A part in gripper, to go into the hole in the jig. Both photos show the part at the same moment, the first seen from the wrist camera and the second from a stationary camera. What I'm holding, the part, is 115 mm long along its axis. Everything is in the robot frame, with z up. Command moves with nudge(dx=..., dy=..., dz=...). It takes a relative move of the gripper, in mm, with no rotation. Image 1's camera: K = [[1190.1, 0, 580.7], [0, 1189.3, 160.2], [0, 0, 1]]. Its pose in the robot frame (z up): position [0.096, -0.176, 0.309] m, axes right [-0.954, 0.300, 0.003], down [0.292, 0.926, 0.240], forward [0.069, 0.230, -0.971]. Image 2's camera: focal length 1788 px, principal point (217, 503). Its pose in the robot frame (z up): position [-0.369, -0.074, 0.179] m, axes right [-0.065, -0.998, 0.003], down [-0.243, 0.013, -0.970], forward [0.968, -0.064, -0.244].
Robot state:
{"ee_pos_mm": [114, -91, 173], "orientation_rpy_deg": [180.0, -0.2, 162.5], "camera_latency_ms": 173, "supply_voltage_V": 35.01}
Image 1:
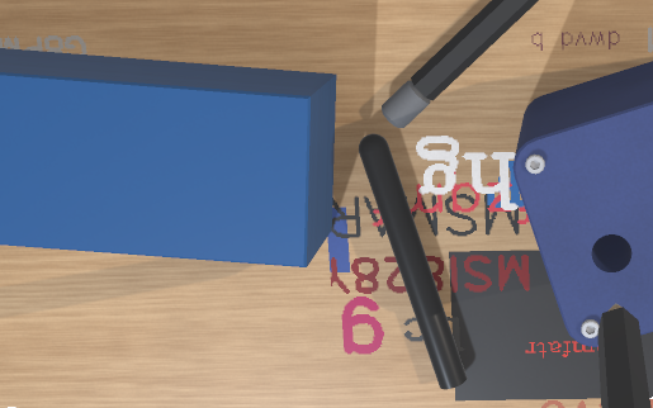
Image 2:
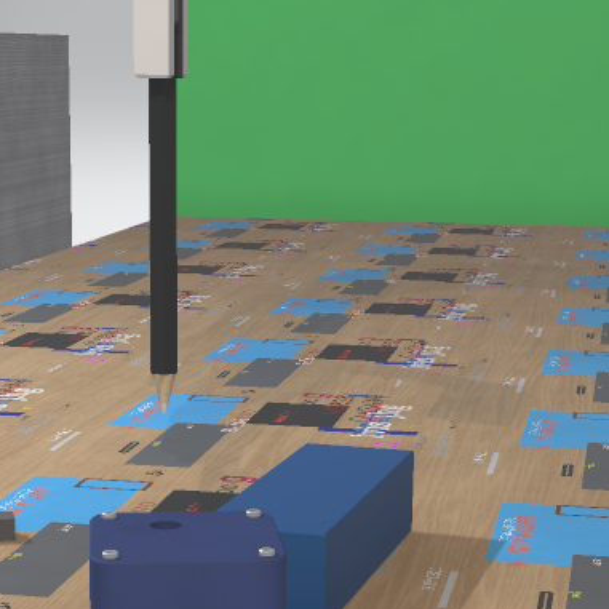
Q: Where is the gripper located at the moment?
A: [114, -91, 173]

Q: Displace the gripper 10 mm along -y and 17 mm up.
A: nudge(dx=0, dy=-10, dz=17)

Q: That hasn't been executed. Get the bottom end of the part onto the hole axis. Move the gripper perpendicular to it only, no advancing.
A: nudge(dx=0, dy=0, dz=0)
